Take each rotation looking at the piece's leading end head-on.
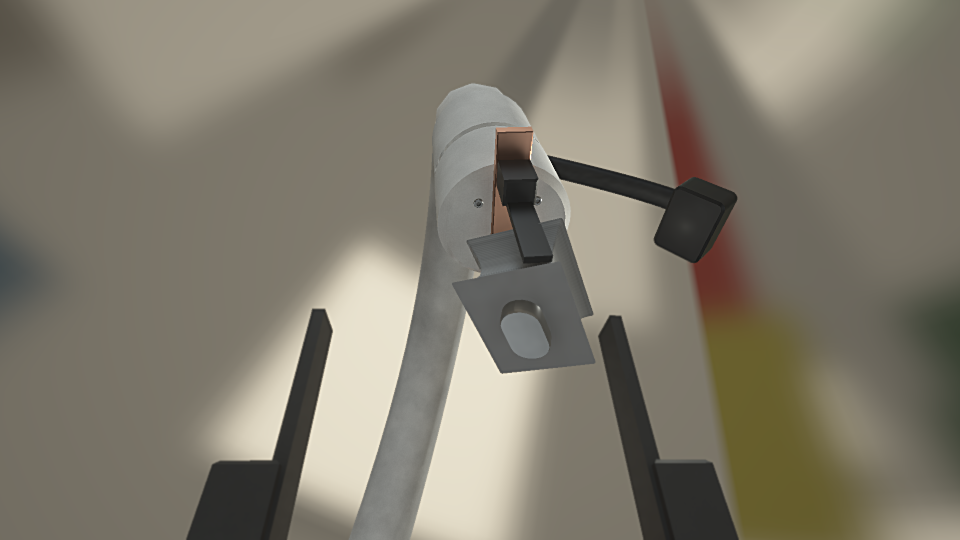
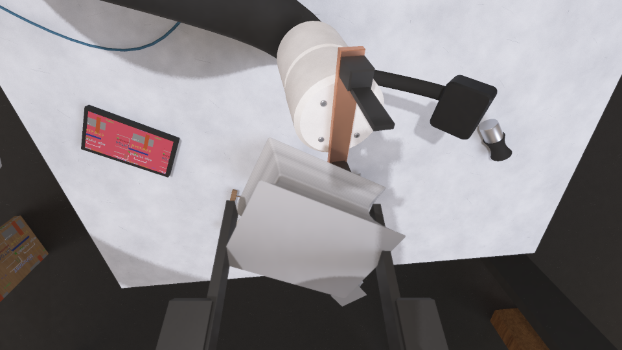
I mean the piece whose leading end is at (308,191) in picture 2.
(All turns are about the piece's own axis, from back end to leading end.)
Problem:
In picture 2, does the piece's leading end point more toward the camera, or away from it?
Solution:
Away

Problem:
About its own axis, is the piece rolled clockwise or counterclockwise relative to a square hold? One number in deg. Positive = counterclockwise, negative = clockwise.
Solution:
23

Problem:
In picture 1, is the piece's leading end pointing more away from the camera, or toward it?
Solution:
Toward

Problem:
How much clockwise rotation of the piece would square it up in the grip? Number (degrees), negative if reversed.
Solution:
23
